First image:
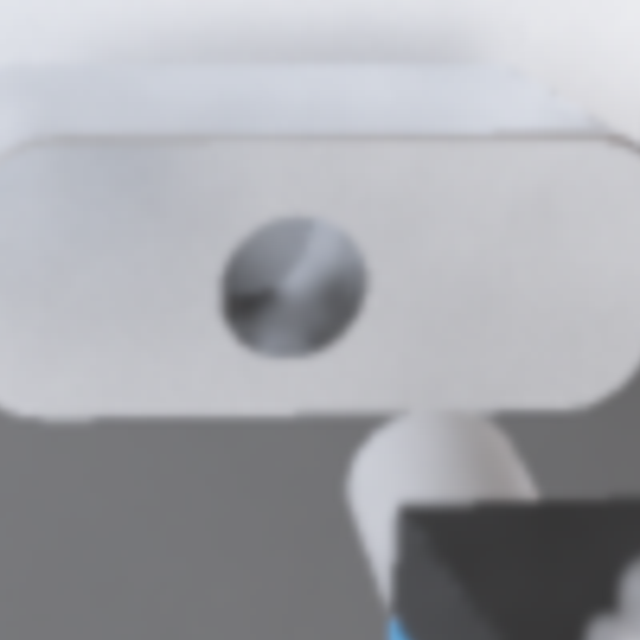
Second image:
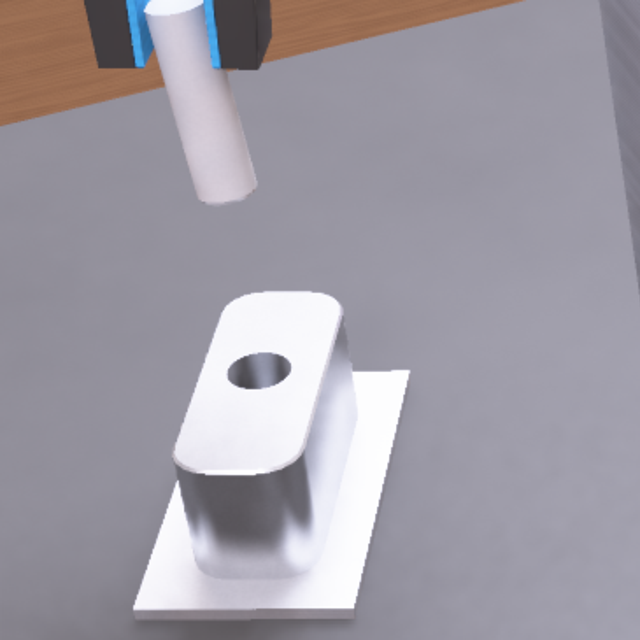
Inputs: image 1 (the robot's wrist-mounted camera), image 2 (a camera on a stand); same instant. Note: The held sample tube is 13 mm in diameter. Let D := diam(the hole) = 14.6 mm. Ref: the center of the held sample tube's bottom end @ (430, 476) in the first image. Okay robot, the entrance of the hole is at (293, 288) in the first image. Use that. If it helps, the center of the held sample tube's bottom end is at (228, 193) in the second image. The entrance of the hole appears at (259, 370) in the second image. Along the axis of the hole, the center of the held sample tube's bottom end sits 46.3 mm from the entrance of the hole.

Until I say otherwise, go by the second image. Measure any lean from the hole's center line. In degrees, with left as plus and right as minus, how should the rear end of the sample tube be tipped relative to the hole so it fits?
-5°
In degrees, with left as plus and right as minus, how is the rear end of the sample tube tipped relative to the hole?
+5°
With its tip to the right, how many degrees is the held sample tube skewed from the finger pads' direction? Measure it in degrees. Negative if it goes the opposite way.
8
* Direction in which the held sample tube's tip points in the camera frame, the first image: [0.01, -0.47, 0.88]
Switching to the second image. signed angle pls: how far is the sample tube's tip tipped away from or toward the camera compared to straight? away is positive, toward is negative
-7°
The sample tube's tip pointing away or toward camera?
toward
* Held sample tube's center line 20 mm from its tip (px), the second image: (204, 108)
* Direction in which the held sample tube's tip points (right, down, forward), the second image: [0.11, 0.84, 0.54]
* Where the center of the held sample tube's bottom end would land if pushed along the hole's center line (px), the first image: (277, 289)
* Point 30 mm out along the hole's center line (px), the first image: (387, 399)
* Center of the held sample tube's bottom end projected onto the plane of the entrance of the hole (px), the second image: (260, 366)
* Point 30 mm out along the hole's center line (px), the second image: (238, 260)
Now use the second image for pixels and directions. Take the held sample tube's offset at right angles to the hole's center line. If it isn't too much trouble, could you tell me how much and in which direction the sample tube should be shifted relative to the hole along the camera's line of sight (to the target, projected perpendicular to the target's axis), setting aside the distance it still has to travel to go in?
1.5 mm toward the camera
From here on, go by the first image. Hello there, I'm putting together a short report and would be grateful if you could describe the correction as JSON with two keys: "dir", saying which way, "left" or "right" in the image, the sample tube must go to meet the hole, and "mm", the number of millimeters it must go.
{"dir": "right", "mm": 1.6}
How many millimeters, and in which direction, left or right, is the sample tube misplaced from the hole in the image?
1.6 mm, left
